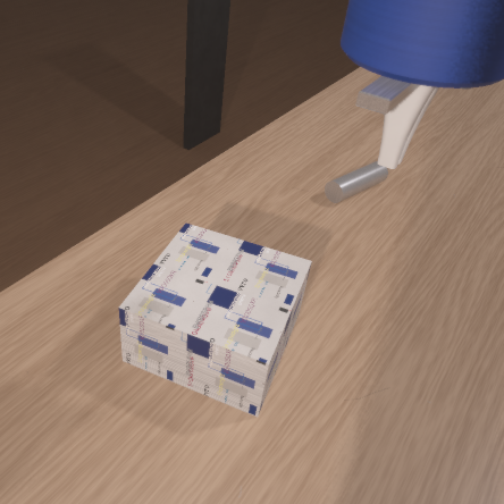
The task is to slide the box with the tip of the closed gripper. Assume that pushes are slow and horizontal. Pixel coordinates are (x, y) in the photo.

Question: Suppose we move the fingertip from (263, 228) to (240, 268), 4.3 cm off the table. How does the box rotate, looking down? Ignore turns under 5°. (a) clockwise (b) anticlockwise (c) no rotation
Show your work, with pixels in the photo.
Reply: In the photo, it goes mostly down.
The center of mass is at (218, 310). Projected to the push's height, it's at (220, 293).
The push's line passes through the center of mass.
Pushing down, through the center of mass, slides it with almost no turn.
Answer: c
